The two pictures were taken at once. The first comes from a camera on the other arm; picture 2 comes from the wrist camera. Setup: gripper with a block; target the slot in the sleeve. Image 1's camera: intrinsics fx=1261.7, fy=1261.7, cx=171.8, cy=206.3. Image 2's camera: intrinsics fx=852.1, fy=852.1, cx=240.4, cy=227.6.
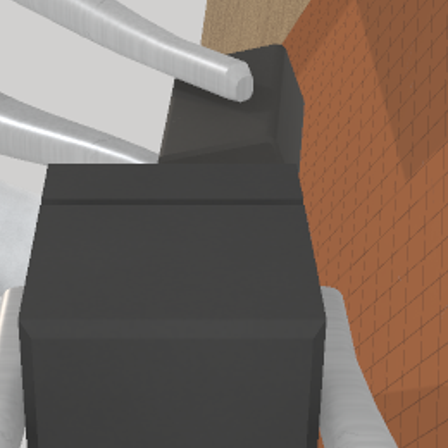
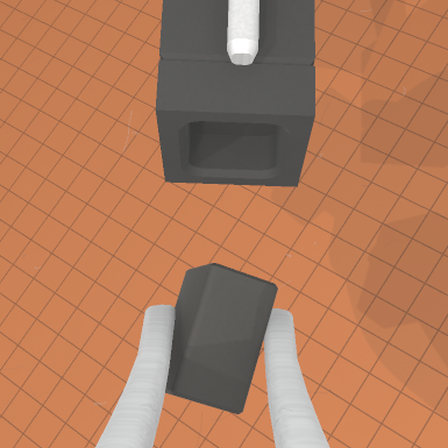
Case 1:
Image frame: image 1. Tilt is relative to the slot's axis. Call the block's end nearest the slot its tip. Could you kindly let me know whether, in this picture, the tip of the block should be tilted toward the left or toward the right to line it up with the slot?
The tip should be tilted toward the right.
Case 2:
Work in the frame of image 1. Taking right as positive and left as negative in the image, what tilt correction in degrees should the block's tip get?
7.8°
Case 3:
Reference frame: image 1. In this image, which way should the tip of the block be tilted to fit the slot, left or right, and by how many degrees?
Right, 7.8 degrees
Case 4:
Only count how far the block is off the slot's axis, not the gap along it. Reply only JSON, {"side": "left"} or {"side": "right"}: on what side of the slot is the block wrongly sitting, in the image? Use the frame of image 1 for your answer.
{"side": "right"}
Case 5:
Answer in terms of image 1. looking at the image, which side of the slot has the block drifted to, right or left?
right
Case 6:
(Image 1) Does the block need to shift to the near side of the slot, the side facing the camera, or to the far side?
near
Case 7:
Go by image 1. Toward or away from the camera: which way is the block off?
Away from the camera
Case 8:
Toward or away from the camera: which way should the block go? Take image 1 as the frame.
Toward the camera
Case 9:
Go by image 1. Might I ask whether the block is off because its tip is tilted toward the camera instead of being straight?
No
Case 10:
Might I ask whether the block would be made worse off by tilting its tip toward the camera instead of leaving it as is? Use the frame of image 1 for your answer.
No
